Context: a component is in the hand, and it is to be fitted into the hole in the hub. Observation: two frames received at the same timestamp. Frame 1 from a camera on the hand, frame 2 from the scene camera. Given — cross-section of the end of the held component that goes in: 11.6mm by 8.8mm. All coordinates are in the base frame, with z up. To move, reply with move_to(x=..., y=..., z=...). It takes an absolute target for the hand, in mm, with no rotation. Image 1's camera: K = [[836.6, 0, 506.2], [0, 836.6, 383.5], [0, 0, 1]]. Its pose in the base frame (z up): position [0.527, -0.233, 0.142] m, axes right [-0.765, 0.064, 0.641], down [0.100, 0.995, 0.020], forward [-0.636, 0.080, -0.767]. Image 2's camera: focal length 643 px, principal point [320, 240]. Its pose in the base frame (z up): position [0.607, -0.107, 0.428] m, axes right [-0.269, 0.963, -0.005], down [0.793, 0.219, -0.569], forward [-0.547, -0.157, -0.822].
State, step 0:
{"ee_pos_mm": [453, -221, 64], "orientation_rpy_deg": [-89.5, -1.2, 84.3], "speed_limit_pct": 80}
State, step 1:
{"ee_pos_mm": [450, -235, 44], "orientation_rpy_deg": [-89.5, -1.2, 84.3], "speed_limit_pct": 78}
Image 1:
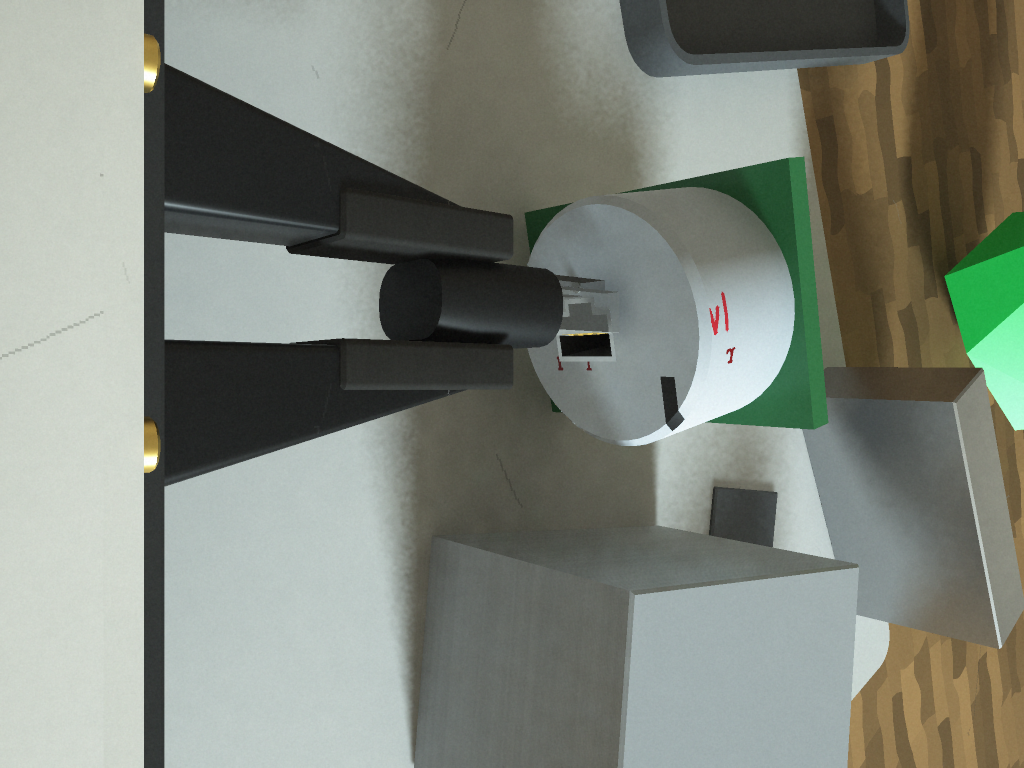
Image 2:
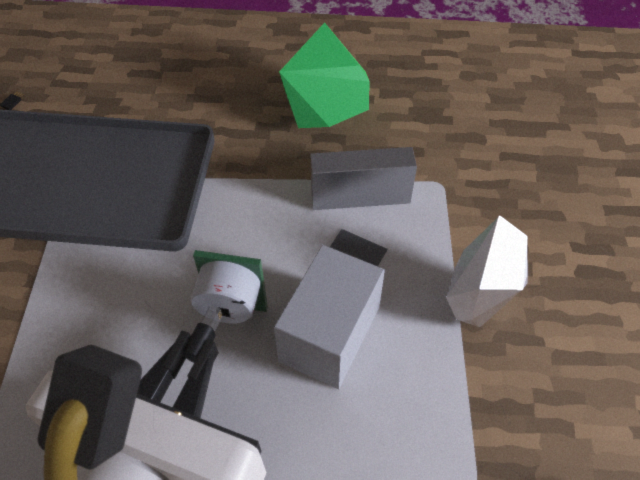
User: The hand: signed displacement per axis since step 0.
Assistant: [-3, -14, -20]

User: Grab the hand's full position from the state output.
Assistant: [450, -235, 44]
